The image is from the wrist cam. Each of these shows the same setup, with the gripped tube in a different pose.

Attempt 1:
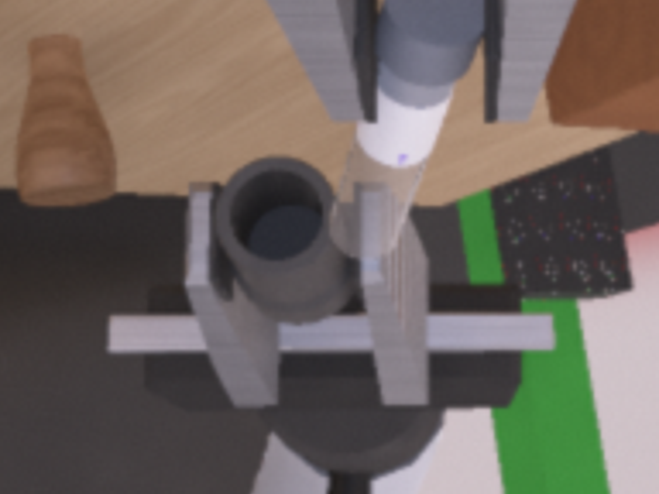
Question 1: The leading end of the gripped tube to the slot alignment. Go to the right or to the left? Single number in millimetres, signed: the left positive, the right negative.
+13.5

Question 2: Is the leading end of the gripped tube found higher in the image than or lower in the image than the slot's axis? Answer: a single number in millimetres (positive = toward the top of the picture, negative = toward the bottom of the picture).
-3.5

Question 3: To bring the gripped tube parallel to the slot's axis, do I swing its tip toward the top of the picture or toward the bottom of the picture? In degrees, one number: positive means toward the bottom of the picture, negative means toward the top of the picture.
-18

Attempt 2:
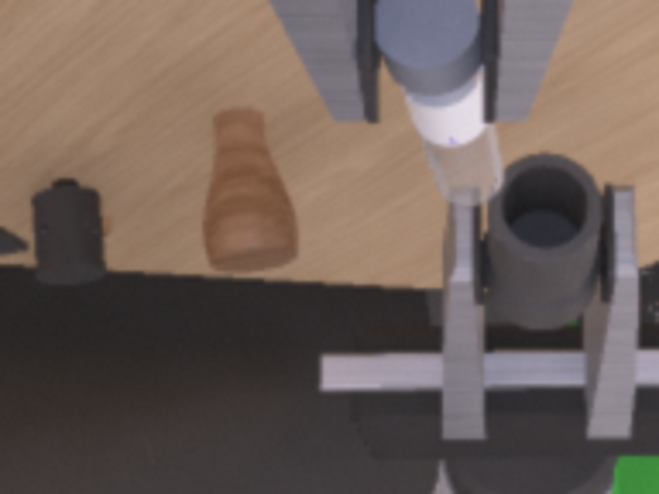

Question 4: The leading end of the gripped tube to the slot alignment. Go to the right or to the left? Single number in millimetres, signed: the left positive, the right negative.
-12.0

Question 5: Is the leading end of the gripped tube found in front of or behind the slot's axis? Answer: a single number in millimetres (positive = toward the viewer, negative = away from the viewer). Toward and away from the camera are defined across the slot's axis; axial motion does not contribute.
+0.2

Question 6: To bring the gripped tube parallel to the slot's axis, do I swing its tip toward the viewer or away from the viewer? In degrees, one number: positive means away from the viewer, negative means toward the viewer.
0

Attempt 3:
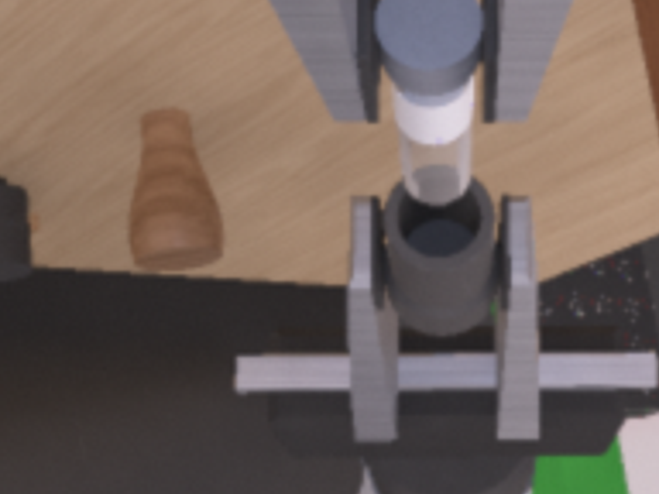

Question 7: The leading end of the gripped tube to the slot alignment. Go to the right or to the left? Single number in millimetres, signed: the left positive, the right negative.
0.0

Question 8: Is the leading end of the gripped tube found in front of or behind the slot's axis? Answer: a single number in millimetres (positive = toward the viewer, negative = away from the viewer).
0.0

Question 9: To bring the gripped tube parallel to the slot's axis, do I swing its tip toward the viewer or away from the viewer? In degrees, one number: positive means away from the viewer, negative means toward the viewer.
0

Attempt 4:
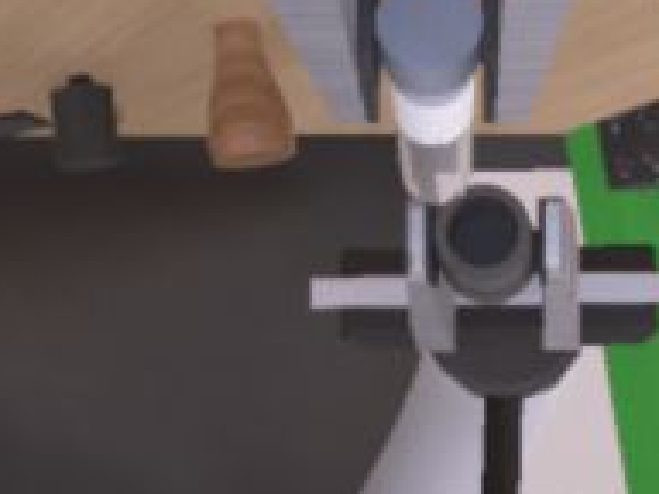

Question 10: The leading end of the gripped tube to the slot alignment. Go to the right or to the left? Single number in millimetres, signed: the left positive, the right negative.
-5.0

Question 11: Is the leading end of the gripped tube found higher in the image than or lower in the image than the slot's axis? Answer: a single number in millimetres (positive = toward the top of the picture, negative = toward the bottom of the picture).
+1.0

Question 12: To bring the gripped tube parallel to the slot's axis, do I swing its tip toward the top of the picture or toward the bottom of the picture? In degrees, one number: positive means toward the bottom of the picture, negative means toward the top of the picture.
-10

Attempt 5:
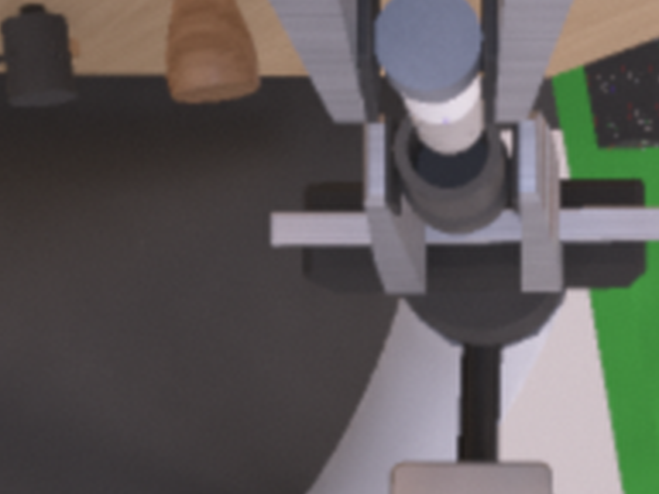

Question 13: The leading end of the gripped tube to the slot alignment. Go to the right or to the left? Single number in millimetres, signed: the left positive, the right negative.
+1.6

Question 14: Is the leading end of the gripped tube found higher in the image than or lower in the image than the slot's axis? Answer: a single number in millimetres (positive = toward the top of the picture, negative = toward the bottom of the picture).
0.0

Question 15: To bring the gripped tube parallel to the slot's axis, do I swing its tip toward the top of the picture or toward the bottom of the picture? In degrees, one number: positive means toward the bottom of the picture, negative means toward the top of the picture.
0
